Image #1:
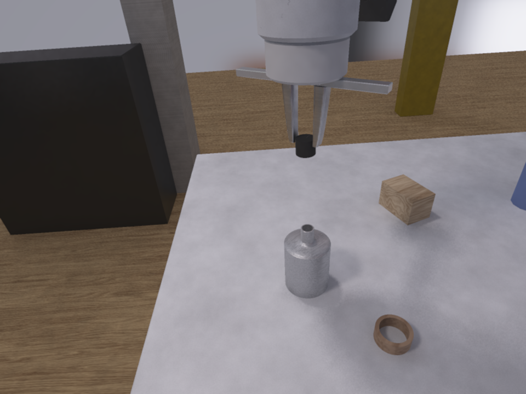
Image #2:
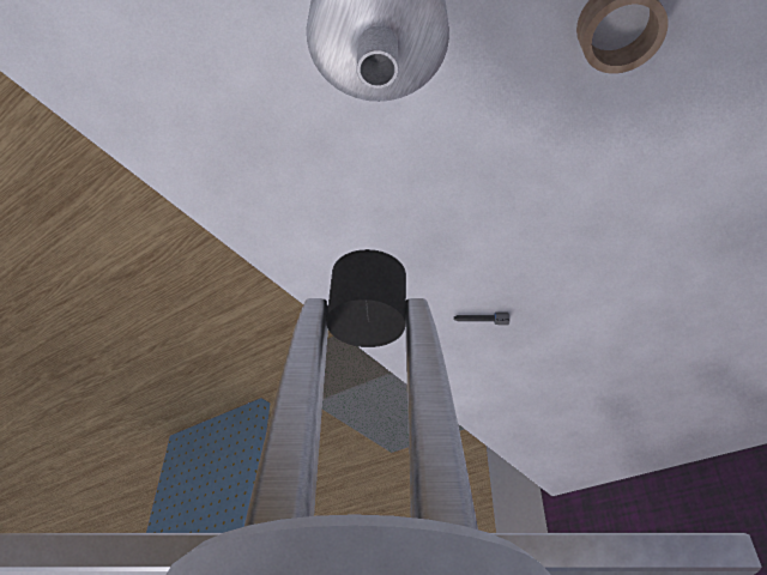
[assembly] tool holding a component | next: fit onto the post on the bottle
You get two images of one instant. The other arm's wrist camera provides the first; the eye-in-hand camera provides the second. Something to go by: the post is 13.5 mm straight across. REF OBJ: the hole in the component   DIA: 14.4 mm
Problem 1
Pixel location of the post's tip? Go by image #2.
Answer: (377, 70)
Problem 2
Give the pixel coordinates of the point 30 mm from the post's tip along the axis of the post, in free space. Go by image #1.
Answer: (307, 203)
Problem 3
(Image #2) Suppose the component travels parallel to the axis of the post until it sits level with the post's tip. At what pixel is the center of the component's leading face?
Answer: (373, 78)
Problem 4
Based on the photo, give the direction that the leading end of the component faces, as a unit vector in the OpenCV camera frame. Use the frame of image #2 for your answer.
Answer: [0.04, -0.76, 0.65]
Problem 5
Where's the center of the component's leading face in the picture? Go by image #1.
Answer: (305, 153)
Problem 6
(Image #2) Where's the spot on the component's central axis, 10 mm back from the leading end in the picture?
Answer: (366, 307)
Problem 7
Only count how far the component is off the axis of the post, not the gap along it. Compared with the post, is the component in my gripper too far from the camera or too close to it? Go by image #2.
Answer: It's too far from the camera.
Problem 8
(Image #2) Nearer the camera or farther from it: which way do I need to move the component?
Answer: Nearer the camera.
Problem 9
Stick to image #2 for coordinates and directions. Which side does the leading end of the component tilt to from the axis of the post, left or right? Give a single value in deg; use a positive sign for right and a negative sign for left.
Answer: +2
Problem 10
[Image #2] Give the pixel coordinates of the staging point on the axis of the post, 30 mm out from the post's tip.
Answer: (376, 125)
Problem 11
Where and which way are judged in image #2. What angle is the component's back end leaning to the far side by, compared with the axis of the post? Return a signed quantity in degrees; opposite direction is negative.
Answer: 0
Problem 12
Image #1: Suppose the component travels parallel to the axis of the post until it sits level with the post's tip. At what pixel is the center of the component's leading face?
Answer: (304, 229)
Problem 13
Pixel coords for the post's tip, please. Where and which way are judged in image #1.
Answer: (307, 228)
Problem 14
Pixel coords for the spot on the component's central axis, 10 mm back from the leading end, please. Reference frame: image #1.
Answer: (305, 143)
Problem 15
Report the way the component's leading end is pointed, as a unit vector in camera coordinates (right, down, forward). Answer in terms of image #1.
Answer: [0.09, 0.84, 0.54]
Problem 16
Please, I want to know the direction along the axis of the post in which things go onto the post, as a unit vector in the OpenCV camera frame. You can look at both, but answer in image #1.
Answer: [0.05, 0.83, 0.55]
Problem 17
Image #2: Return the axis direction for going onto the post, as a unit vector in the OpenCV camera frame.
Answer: [0.00, -0.76, 0.65]
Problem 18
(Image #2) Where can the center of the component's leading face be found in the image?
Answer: (369, 274)
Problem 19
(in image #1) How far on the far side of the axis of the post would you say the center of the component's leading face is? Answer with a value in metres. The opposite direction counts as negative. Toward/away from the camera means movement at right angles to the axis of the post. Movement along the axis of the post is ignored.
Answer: -0.0020
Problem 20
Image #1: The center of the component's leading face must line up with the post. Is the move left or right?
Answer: Right
